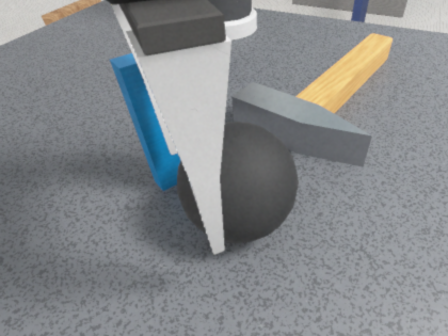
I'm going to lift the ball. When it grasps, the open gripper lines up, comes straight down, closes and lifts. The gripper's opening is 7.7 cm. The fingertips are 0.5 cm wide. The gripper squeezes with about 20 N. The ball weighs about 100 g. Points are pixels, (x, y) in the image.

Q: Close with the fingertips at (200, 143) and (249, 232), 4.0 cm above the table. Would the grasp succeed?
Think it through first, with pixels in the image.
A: Way in: clear.
The fingers overlap it by 2.8 cm from their tips.
Width at the pads: 6.5 cm
Once gripped, the pads press on it about 20° from head-on.
Weight: about 100 g
Center of mass: (238, 183), 1.0 cm horizontally from the middle of where it's gripped
The pads can hold that.
Answer: Yes.
